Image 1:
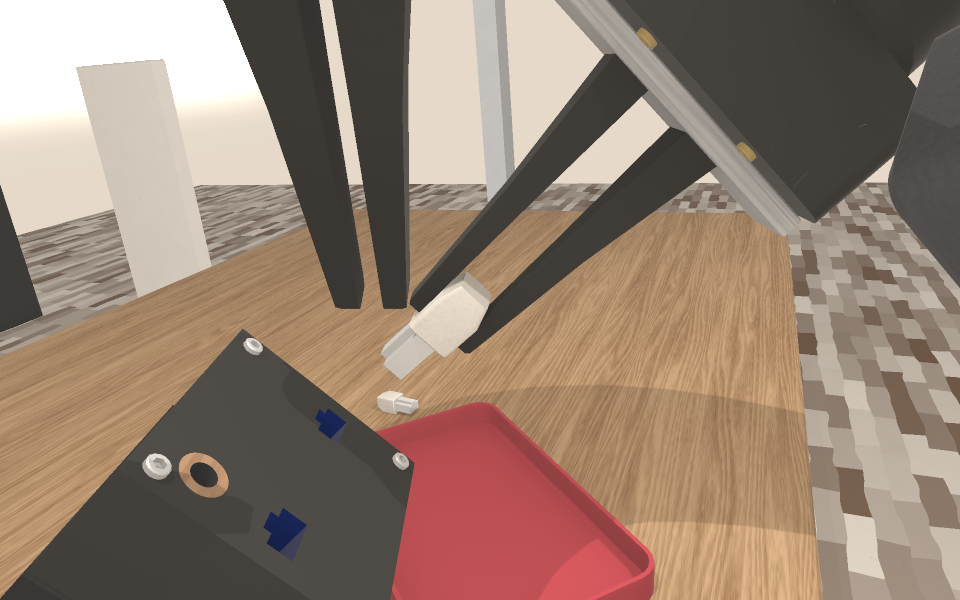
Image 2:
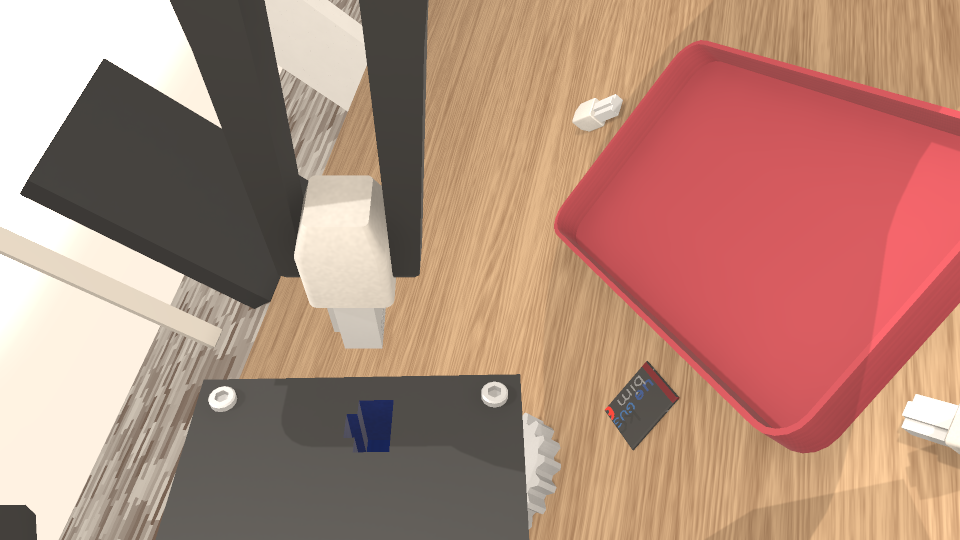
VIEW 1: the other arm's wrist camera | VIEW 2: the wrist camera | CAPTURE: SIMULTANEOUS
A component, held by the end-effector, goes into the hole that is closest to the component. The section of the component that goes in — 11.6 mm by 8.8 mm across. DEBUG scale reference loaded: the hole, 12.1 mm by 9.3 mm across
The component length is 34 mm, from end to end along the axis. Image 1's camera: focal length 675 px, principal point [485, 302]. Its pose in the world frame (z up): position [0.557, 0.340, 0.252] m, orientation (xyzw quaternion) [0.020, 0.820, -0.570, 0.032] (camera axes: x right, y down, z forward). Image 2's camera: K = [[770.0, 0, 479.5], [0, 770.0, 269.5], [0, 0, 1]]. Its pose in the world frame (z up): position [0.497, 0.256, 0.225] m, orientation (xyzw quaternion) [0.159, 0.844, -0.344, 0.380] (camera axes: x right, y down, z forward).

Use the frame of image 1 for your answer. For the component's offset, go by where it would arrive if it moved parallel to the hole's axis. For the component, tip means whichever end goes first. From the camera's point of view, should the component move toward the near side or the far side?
Toward the near side.
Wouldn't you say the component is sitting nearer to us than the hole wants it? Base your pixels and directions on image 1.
No
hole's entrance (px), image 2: [373, 425]
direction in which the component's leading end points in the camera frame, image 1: [-0.69, 0.60, 0.41]
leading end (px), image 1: [396, 362]
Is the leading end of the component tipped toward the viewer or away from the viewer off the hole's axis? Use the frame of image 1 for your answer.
away
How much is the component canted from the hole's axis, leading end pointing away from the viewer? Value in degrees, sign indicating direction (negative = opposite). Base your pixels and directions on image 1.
9
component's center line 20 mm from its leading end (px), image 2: [351, 256]
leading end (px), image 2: [366, 320]
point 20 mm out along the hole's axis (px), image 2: [360, 363]
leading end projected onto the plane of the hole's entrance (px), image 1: [340, 419]
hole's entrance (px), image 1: [332, 425]
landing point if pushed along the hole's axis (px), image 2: [382, 403]
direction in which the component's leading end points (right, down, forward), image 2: [0.00, 0.57, 0.82]
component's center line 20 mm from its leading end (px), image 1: [442, 320]
